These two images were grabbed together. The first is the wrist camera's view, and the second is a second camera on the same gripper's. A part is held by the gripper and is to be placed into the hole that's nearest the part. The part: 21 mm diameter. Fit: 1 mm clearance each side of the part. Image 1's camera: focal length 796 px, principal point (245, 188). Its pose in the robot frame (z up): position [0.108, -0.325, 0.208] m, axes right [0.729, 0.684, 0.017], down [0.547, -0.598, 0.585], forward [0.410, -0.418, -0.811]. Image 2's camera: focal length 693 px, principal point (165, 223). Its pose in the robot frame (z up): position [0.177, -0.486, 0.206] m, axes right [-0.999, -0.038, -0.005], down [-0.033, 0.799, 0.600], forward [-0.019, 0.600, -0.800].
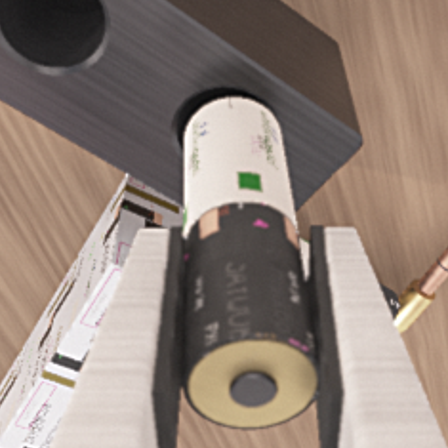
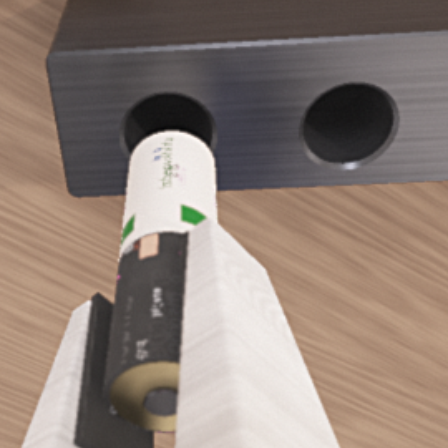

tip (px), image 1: (233, 139)
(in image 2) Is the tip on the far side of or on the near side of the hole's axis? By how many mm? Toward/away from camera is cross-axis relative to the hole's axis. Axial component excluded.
3.9 mm to the far side
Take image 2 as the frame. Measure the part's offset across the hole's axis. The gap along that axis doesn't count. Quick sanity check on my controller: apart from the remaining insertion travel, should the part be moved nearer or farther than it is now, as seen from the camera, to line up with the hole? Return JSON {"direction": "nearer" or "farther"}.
{"direction": "nearer"}
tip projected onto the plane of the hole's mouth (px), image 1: (232, 119)
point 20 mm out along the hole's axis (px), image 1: (224, 183)
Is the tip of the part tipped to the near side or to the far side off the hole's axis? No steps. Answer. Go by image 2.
near side
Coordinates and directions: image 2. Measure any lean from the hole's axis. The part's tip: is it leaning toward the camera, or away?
toward
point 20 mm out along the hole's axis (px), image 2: (168, 179)
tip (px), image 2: (172, 167)
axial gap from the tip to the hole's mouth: 8.3 mm
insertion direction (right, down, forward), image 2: [0.01, -0.60, 0.80]
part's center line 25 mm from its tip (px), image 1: (238, 206)
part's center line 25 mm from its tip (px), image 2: (170, 230)
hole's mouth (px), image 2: (168, 136)
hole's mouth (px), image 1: (225, 133)
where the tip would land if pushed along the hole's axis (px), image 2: (172, 149)
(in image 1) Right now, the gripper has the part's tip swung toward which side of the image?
Left
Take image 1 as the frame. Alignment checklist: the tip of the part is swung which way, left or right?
left
